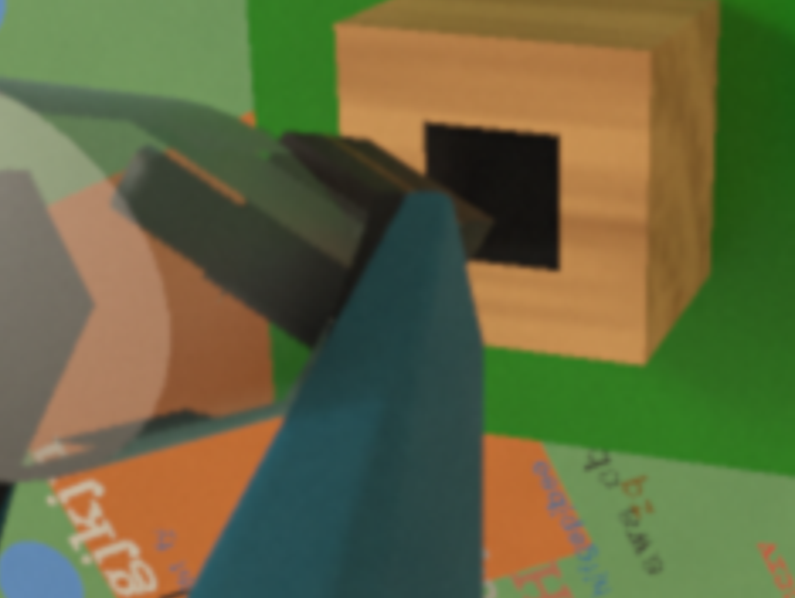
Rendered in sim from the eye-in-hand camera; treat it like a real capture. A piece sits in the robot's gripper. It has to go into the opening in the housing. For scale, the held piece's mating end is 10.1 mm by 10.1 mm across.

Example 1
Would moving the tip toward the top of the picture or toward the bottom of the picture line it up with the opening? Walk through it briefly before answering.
Tip at (395, 244), opening at (492, 197)
Gap along the axis ≈ 18.4 mm
Pushed straight in, it lands at (493, 168)
Its miss has a component of 29.0 px toward the top of the picture
Scale that way ≈ 12.7 px/mm
Offset = 29.0 / 12.7 = 2.3 mm
Answer: Down
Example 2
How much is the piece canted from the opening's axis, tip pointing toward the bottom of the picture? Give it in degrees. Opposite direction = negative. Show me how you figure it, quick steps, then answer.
Tip at (395, 244)
30 mm back along its center line: (161, 260)
If it were straight, that would be at (153, 433)
The difference has a component of 166.4 px toward the top of the picture
At about 18.99 px/mm, that's 166.4 / 18.99 = 8.8 mm
Its rear end leans asin(8.8 / 30) = 17° that way, so its tip points toward the bottom of the picture
Answer: 17
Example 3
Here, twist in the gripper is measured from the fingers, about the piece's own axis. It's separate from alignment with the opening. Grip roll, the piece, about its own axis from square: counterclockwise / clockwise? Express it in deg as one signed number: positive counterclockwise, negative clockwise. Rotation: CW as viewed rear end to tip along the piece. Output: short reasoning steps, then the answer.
Across its tip, its midline runs from (360, 306) to (431, 182)
Square in the fingers, that would run from (392, 317) to (398, 171)
So it's rolled about 29° clockwise
Answer: -29
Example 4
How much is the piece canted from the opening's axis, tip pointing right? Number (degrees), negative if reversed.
-2
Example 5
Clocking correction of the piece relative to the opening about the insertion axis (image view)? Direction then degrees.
CCW 26 deg
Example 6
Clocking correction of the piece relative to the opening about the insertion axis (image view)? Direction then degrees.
CCW 26 deg
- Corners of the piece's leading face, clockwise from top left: (372, 143), (491, 221), (418, 345), (302, 267)
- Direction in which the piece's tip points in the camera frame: [0.20, -0.08, 0.98]
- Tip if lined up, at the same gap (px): (394, 277)
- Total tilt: 17°
